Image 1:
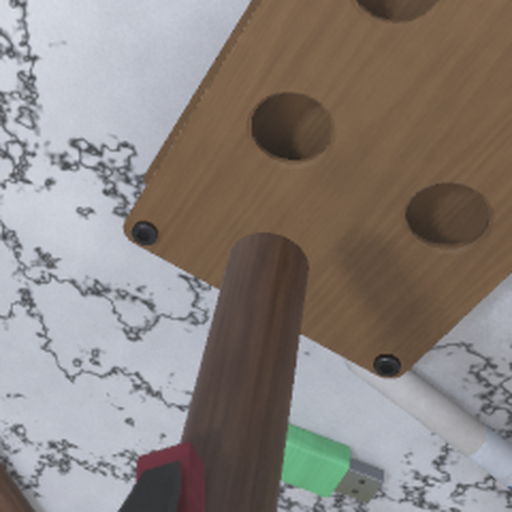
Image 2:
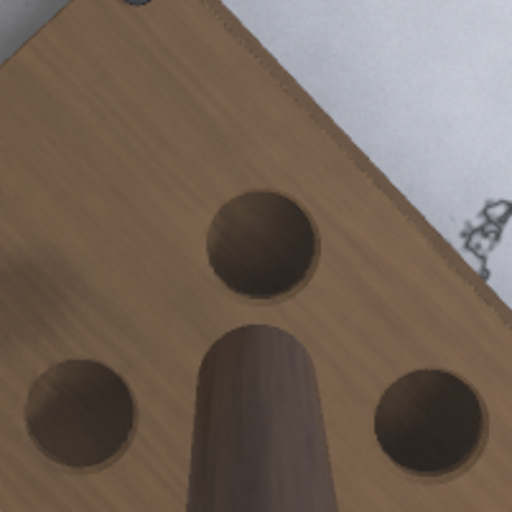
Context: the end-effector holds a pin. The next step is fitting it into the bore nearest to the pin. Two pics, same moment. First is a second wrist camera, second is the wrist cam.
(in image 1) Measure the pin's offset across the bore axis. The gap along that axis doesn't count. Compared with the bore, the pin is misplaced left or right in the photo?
Right

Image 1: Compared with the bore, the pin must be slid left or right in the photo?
Left

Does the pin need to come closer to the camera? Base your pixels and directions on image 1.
Yes.
